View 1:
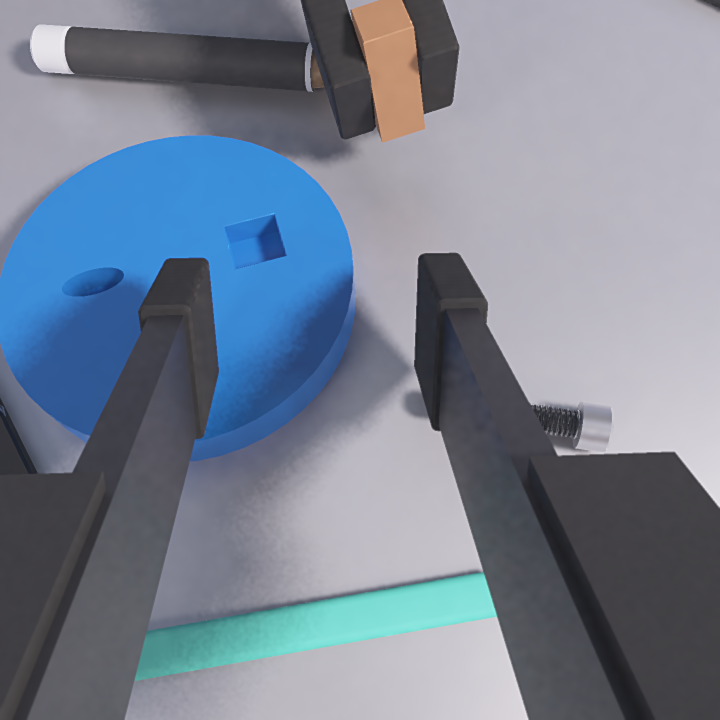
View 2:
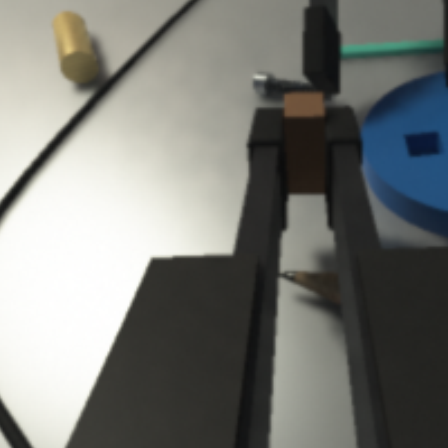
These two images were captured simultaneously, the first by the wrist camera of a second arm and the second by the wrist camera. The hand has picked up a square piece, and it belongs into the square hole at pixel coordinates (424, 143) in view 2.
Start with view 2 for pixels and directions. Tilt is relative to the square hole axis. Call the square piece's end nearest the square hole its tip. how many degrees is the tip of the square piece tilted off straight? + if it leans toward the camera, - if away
-2.1°
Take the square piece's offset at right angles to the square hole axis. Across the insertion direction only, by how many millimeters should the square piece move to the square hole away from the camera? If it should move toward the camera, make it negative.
+20.3 mm
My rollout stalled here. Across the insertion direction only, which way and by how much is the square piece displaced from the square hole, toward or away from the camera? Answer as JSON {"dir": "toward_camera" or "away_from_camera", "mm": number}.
{"dir": "toward_camera", "mm": 20.3}
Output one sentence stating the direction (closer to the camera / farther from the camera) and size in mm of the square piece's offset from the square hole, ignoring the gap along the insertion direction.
The square piece is 20.3 mm closer to the camera.
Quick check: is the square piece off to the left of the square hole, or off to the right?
It's off to the left.
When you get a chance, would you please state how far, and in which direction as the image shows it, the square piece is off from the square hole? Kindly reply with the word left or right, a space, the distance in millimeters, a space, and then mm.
left 36.0 mm
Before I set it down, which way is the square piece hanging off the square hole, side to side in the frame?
Left
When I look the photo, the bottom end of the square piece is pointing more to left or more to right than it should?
left
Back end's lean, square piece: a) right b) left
a
